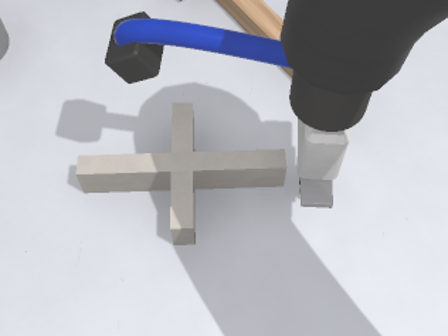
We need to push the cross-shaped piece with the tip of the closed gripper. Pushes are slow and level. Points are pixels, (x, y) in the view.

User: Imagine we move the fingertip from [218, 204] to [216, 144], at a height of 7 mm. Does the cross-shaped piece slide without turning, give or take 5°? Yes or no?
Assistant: No
